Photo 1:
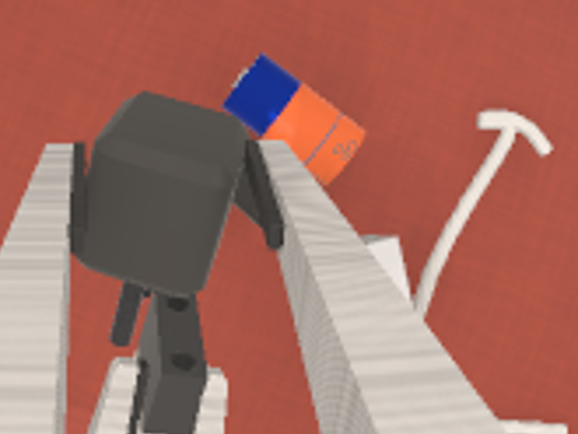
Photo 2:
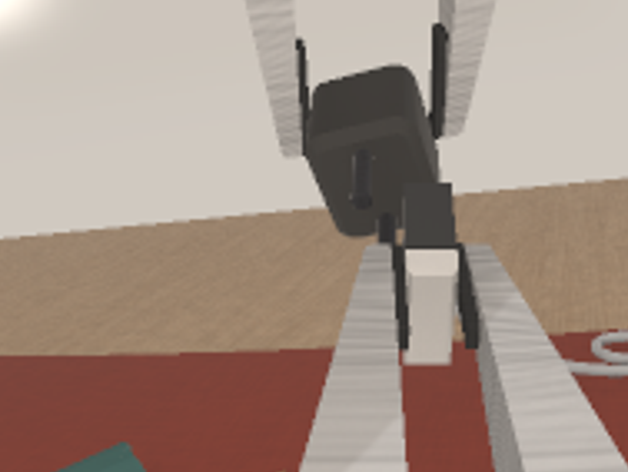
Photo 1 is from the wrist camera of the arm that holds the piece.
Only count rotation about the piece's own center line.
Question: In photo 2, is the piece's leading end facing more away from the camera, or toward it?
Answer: Toward

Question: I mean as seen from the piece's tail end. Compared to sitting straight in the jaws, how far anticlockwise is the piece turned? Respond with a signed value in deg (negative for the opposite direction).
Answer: -16

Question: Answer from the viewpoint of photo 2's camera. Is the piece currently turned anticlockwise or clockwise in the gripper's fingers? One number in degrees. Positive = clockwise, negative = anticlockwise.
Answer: -16
